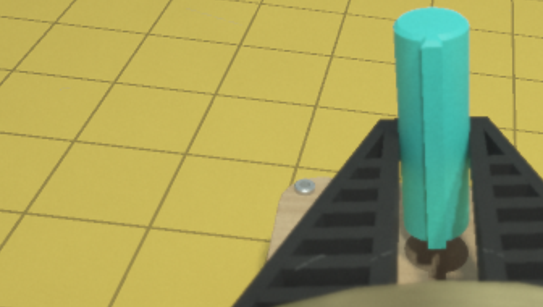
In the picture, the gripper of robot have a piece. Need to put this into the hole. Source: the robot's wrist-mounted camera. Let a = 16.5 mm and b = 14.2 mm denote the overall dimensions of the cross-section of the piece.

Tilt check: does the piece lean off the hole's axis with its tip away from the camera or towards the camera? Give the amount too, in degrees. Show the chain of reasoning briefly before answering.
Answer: Tip at x=436, y=224
30 mm back along its center line: x=433, y=103
If it were straight, that would be at x=451, y=110
The difference has a component of 4.9 px away from the camera
At about 2.79 px/mm, that's 4.9 / 2.79 = 1.8 mm
Its rear end leans asin(1.8 / 30) = 3° that way, so its tip points towards the camera
Final answer: 3 deg towards

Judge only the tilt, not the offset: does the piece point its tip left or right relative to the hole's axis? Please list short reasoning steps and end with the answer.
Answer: Tip at x=436, y=224
30 mm back along its center line: x=433, y=103
If it were straight, that would be at x=451, y=110
The difference has a component of 19.2 px left
At about 5.08 px/mm, that's 19.2 / 5.08 = 3.8 mm
Its rear end leans asin(3.8 / 30) = 7° that way, so its tip points right
Final answer: Right

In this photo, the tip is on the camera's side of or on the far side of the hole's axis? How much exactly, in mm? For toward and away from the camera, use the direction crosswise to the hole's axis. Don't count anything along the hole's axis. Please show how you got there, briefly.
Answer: Tip at x=436, y=224, hole at x=436, y=250
Gap along the axis ≈ 7.4 mm
Pushed straight in, it lands at x=433, y=249
Its miss has a component of 0.7 px away from the camera
Scale that way ≈ 3.06 px/mm
Offset = 0.7 / 3.06 = 0.2 mm
Final answer: 0.2 mm to the far side

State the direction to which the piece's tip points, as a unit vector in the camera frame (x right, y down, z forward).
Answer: [0.01, 0.83, 0.56]

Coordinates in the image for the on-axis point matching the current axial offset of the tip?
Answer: x=439, y=225

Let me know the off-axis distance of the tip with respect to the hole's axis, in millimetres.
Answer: 0.8
